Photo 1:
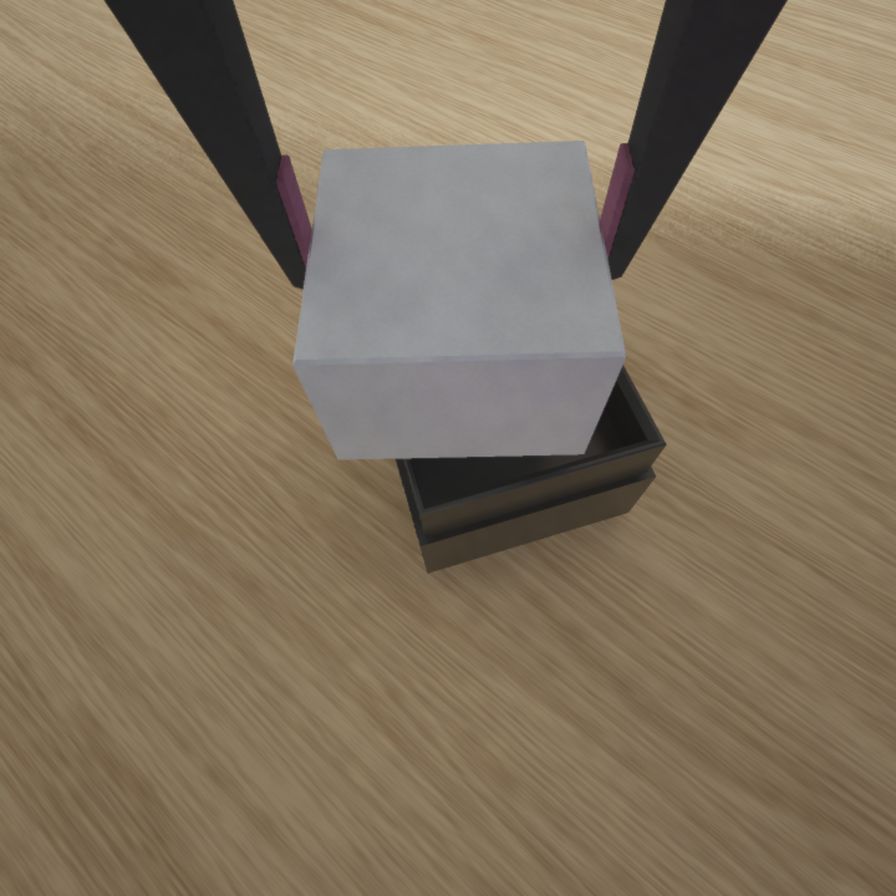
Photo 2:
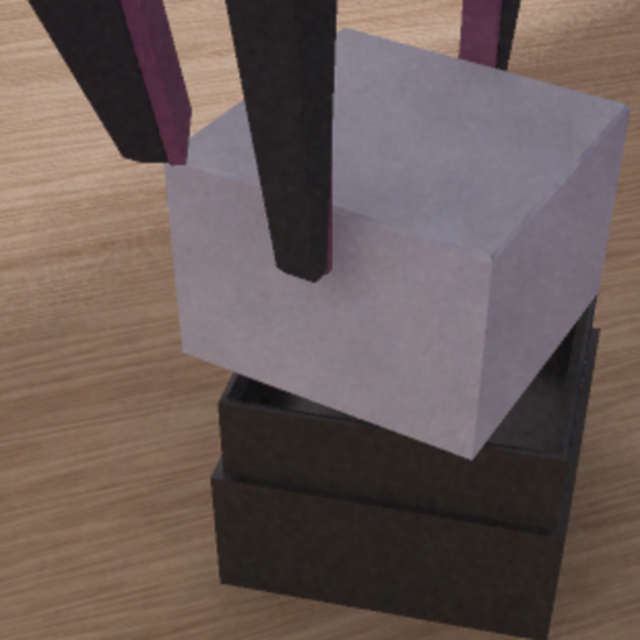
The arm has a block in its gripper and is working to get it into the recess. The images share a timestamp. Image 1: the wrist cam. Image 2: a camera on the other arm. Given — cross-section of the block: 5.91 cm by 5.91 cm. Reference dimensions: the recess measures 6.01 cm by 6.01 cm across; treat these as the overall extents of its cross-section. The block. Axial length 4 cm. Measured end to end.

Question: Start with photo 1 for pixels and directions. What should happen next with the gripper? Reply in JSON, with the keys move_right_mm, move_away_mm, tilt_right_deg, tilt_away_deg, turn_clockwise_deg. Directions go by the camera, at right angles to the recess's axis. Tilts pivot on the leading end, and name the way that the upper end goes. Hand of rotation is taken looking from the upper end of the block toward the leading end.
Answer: {"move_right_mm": 12.6, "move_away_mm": 1.4, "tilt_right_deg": 0, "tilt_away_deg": 0, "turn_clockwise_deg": -16}
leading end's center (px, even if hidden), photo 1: (458, 358)
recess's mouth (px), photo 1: (503, 374)
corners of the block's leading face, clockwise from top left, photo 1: (357, 279), (556, 273), (579, 453), (342, 458)
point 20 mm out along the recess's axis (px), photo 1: (508, 328)
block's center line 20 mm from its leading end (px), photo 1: (457, 307)
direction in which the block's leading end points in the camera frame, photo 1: [0.03, 0.45, 0.89]
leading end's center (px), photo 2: (399, 323)
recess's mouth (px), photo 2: (425, 327)
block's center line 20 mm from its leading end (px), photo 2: (403, 232)
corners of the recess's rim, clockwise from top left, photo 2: (318, 230), (586, 270), (553, 445), (239, 393)
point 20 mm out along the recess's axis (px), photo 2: (430, 242)
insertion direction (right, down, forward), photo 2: [-0.05, 0.71, 0.70]
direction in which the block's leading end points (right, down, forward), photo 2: [-0.05, 0.71, 0.70]
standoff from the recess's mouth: 8.9 mm
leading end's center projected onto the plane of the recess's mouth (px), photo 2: (398, 361)
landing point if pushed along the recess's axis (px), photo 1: (458, 377)
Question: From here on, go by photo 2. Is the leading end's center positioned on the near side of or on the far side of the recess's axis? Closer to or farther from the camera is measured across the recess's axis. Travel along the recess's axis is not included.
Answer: near side
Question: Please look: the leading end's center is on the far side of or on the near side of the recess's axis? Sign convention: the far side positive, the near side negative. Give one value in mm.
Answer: -11.6
